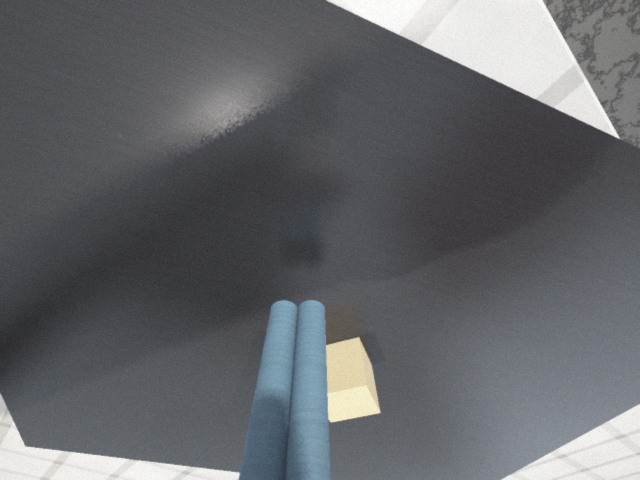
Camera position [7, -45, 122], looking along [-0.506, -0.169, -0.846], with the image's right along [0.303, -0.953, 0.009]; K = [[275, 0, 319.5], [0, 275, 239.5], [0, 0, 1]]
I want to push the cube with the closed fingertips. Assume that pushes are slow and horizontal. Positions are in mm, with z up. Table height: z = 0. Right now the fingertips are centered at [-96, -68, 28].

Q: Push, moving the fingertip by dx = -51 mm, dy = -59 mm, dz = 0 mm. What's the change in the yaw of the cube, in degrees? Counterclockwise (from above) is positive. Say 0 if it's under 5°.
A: -45
